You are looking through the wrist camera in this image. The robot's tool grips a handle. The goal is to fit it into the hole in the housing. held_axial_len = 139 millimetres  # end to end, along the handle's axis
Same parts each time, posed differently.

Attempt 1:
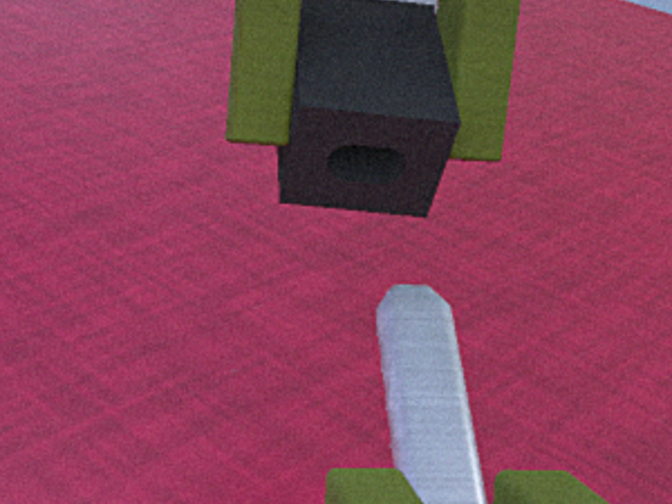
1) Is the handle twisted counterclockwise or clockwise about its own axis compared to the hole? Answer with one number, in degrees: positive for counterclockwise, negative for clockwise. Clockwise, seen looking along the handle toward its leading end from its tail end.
+6
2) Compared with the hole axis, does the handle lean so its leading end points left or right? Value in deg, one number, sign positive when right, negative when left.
0
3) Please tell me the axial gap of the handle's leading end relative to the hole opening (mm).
29.9 mm

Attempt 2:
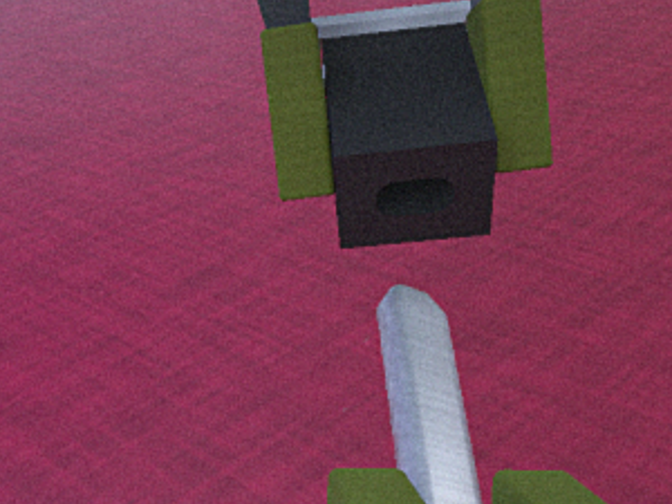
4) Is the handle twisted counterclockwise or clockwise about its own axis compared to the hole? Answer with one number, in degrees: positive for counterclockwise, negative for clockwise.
-32
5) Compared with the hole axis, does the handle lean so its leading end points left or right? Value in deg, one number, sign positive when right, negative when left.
0
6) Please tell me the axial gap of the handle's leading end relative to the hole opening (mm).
27.1 mm

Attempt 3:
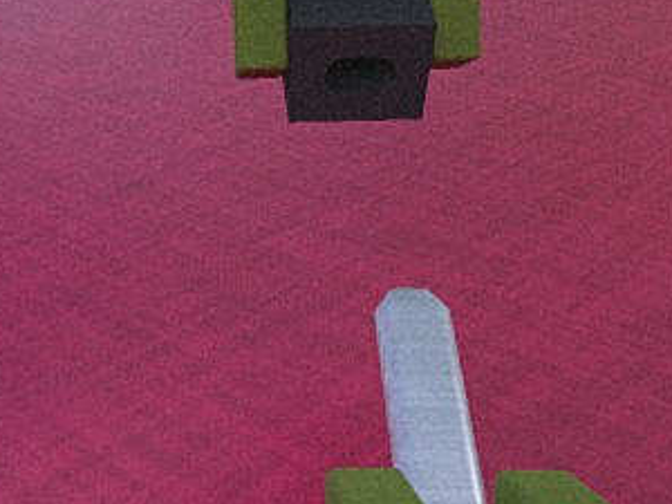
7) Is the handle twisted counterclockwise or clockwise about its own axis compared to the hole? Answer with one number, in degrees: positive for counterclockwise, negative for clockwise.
-1
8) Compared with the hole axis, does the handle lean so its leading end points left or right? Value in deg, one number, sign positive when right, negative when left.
+2
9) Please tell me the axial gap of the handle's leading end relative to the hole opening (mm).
60.4 mm

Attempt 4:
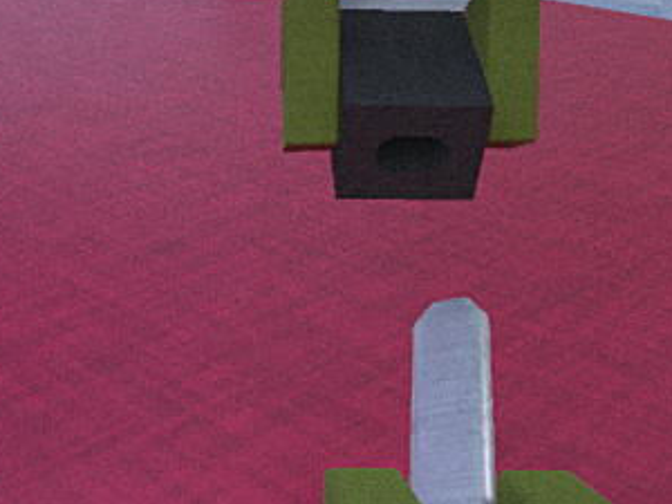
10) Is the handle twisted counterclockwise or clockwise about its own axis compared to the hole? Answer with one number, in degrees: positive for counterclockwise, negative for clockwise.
+24
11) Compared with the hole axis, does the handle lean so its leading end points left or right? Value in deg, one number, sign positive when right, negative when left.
+8
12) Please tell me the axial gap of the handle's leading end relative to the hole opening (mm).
45.4 mm

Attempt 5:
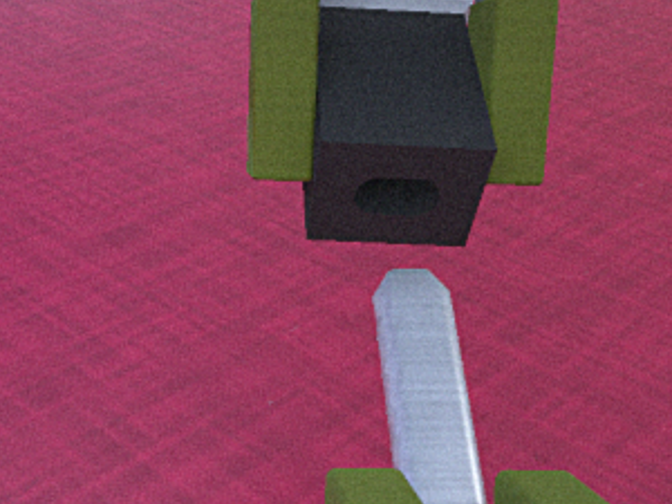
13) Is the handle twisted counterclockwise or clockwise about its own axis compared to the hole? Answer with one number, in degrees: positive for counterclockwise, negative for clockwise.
+2
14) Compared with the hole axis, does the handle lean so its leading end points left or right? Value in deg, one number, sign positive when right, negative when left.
0
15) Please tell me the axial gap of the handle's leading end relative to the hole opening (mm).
17.1 mm

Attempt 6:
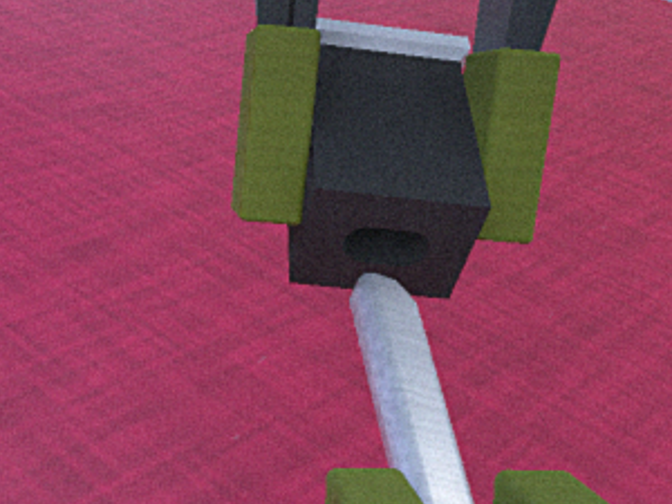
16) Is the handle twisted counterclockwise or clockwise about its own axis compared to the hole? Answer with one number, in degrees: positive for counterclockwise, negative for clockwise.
-23
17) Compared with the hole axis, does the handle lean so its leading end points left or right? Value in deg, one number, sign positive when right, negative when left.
-7
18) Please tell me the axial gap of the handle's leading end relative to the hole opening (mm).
8.7 mm

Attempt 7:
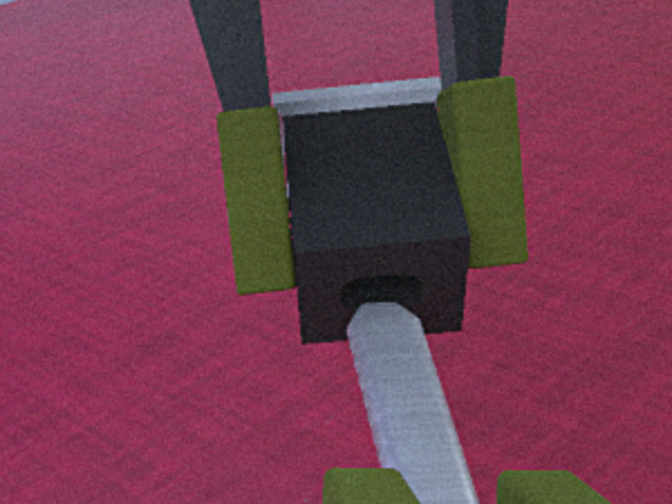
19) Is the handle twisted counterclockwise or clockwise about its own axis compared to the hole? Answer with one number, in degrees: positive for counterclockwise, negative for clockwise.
-7
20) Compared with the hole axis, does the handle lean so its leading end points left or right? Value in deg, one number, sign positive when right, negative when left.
-5
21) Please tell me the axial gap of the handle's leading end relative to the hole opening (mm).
6.1 mm

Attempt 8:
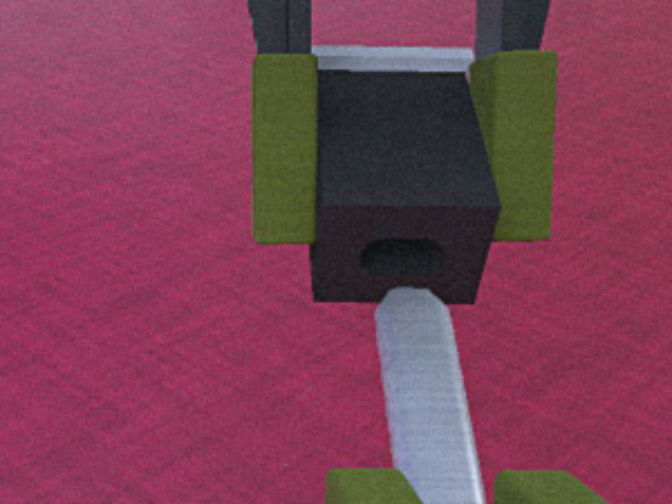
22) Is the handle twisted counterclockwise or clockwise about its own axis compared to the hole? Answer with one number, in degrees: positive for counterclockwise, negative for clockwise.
0
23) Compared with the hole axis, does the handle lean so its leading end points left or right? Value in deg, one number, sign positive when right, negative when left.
0
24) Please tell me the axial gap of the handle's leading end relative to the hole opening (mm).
8.6 mm
